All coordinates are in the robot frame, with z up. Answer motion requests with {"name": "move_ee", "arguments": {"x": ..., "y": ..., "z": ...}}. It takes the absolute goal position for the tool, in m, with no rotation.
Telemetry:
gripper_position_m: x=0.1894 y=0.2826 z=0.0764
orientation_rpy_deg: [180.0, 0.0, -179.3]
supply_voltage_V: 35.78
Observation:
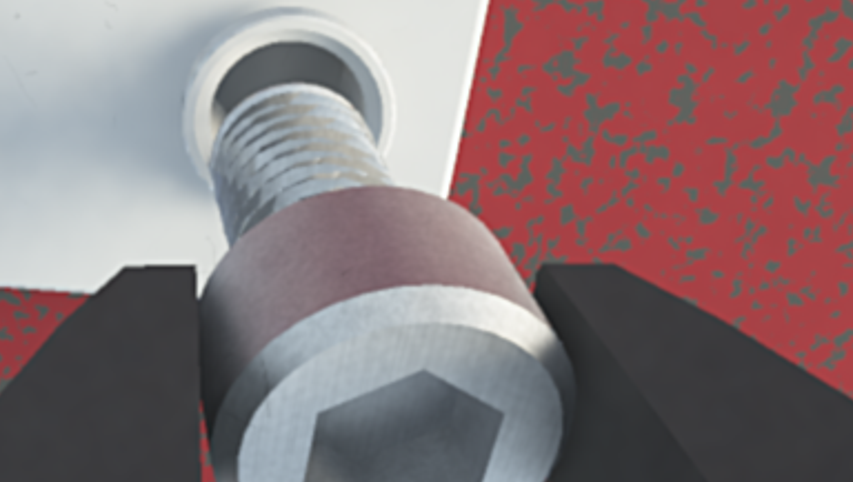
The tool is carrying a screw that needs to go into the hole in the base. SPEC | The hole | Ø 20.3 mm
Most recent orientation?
[180.0, 0.0, -179.3]
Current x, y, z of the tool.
x=0.1894 y=0.2826 z=0.0764
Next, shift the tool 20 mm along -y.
{"name": "move_ee", "arguments": {"x": 0.1894, "y": 0.2626, "z": 0.0764}}
